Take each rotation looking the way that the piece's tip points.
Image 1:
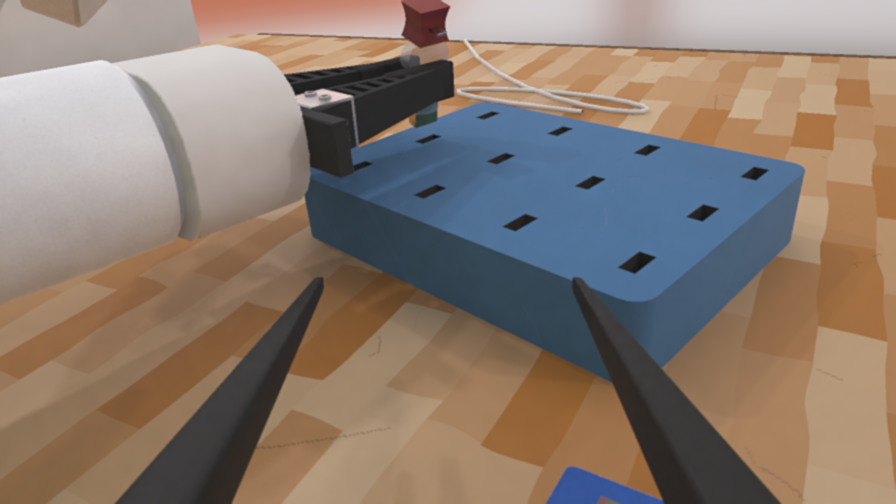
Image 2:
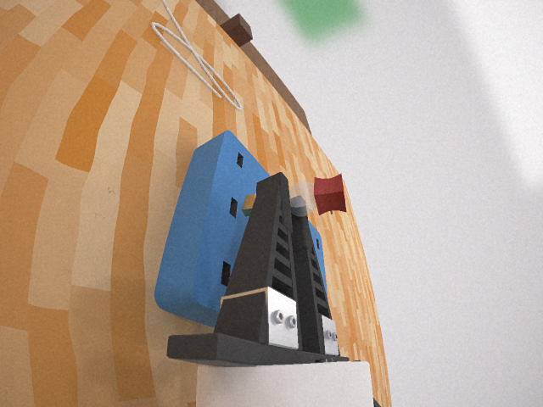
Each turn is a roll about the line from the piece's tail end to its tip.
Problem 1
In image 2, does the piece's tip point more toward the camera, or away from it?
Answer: away
